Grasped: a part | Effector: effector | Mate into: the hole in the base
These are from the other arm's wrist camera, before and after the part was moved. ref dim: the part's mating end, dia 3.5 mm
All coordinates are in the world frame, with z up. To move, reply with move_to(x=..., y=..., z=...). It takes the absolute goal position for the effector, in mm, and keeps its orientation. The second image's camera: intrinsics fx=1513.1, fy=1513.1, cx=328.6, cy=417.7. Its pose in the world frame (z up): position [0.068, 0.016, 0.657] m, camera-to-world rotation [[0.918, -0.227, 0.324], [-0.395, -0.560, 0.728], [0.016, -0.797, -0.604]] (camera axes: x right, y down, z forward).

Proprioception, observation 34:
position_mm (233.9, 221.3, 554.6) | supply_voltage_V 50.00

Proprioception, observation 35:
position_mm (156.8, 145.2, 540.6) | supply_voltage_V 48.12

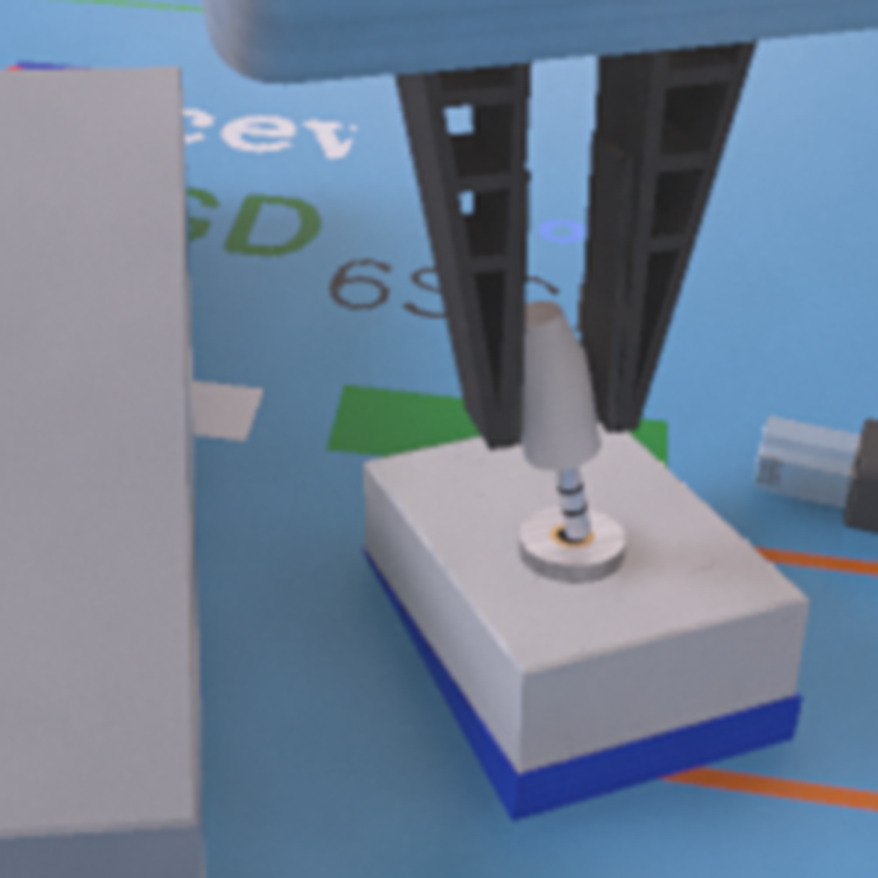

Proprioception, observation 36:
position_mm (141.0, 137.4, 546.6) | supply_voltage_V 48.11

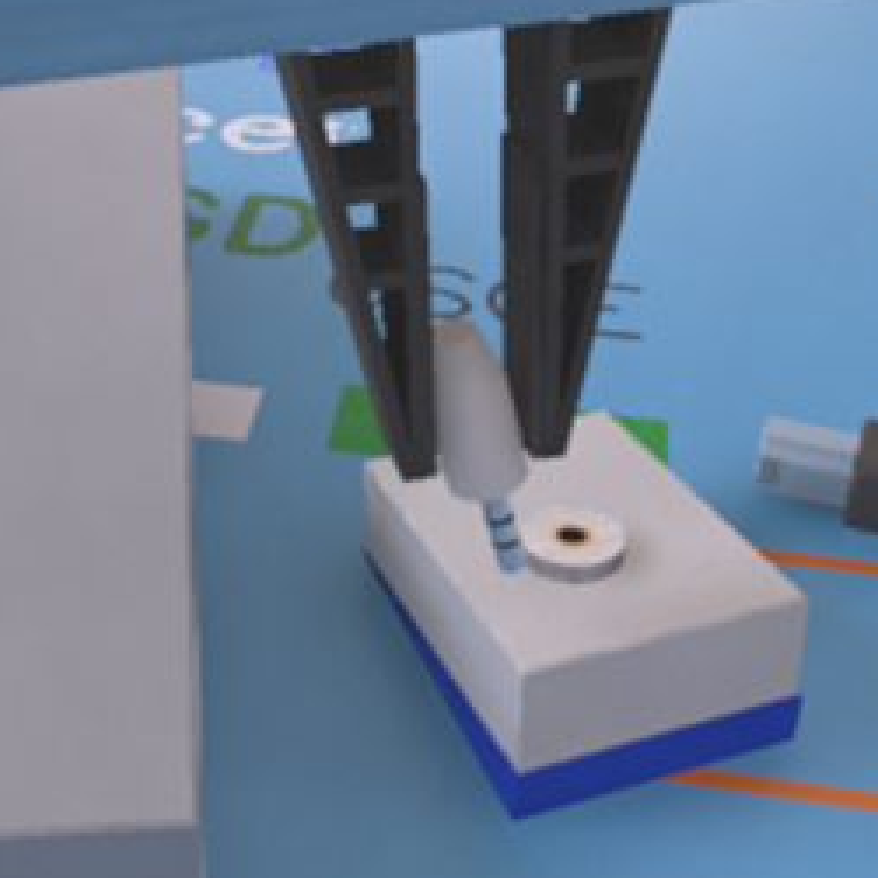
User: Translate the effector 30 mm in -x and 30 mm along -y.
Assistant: move_to(x=111.0, y=107.4, z=546.6)
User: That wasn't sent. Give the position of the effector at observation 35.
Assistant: (156.8, 145.2, 540.6)
